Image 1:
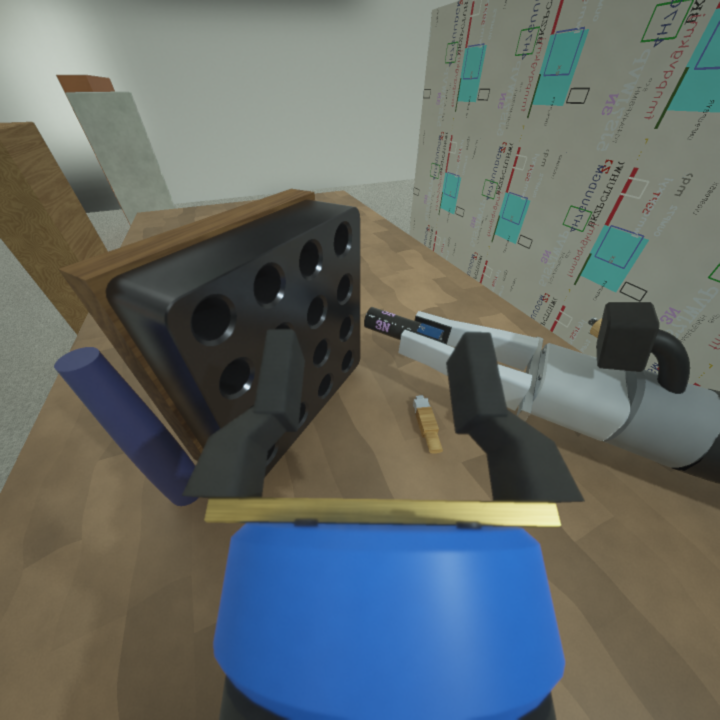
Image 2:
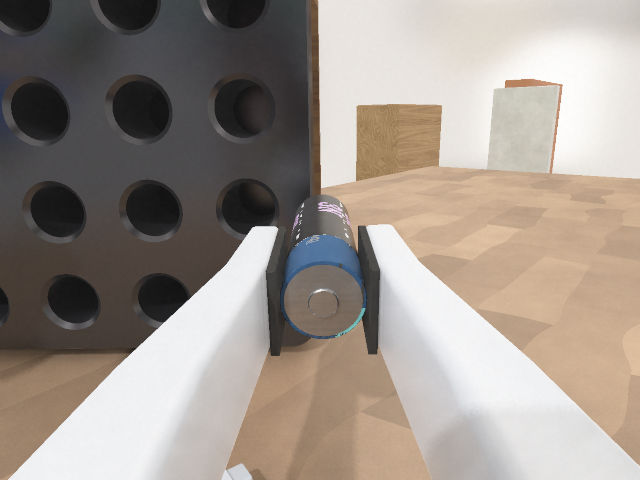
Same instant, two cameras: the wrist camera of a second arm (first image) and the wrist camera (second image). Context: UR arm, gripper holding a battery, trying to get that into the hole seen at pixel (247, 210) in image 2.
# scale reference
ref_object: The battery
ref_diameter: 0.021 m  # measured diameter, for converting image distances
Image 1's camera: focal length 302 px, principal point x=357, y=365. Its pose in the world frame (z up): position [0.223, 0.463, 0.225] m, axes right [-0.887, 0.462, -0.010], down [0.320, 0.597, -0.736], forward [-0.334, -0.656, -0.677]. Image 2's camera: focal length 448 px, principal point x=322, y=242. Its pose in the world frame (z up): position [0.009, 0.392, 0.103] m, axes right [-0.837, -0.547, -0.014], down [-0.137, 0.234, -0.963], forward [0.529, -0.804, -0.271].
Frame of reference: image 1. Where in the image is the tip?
x=368, y=317

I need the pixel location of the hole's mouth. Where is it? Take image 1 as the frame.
x=346, y=328

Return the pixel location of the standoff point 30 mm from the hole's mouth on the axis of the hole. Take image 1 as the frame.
x=376, y=338

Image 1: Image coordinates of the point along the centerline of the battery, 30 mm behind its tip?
x=397, y=327

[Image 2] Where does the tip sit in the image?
x=322, y=220

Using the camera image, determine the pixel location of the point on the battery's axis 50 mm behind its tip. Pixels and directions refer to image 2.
x=322, y=269

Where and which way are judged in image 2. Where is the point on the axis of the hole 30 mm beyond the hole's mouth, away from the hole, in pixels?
x=232, y=228

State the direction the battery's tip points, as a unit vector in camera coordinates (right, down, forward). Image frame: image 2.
[-0.01, -0.32, 0.95]

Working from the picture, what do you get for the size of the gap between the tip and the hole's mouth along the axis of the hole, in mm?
6 mm

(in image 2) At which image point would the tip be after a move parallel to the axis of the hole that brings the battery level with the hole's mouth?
x=322, y=217

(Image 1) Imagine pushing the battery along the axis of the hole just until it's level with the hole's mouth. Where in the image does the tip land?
x=362, y=315

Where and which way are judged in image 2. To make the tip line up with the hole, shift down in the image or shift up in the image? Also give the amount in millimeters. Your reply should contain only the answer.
up, 3 mm

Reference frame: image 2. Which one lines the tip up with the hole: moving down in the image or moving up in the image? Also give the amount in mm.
up, 3 mm

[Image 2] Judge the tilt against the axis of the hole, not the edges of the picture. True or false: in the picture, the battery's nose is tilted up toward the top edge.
True
